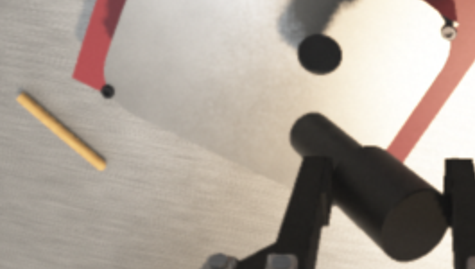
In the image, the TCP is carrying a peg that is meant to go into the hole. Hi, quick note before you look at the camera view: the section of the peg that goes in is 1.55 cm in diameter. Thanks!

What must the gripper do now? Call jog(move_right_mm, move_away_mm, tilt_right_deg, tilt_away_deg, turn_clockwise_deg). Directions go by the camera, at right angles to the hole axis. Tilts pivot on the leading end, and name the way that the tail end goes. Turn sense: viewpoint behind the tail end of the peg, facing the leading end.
jog(-3.6, -10.6, -29, 17, 0)
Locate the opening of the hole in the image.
[319, 54]
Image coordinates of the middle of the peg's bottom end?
[309, 133]
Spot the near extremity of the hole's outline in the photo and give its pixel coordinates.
[325, 34]
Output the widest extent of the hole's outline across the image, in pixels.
46 px
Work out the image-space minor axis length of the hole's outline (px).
41 px
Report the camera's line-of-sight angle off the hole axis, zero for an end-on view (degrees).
27°
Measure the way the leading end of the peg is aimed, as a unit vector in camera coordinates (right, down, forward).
[-0.52, -0.40, 0.75]
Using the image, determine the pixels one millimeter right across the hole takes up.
2.7
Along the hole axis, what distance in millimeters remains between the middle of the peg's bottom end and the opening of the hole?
36.9 mm
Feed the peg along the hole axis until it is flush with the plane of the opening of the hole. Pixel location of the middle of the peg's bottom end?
[322, 81]
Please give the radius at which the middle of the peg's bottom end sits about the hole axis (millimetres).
11.2 mm
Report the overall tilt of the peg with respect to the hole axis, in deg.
33°
